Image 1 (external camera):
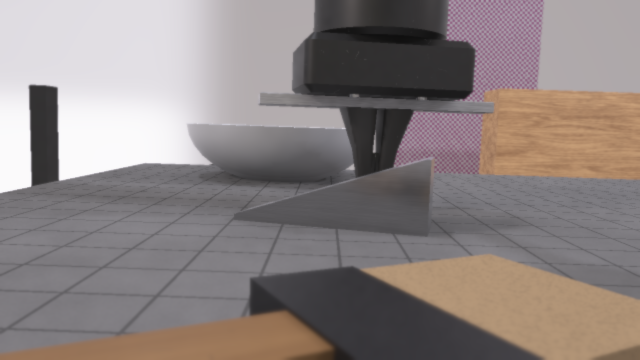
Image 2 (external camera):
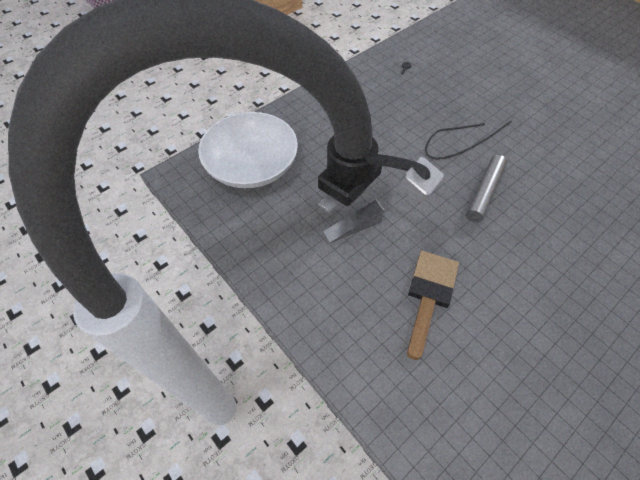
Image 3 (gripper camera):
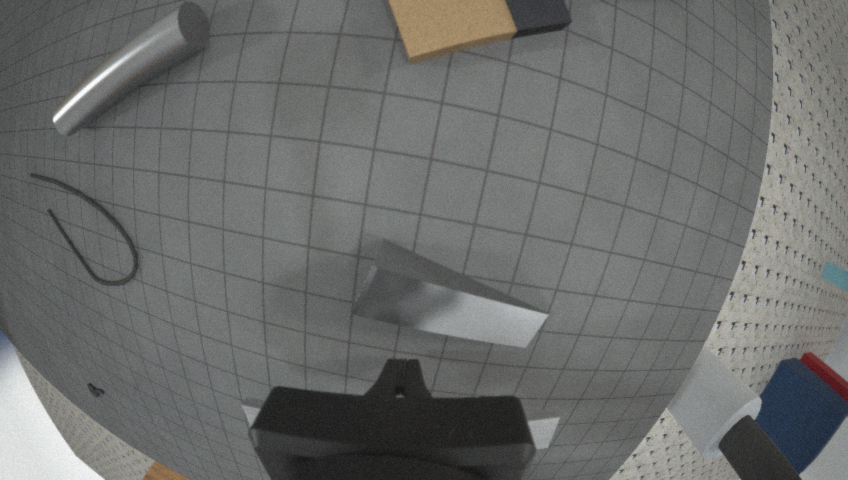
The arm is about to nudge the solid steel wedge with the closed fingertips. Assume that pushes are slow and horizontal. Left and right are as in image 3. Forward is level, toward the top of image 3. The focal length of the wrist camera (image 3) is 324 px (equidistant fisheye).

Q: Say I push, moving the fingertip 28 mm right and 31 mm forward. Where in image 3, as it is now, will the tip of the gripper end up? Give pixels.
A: [462, 309]

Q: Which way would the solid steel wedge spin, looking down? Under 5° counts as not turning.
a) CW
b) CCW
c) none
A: b

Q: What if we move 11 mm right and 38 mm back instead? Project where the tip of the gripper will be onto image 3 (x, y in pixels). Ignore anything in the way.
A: [426, 413]
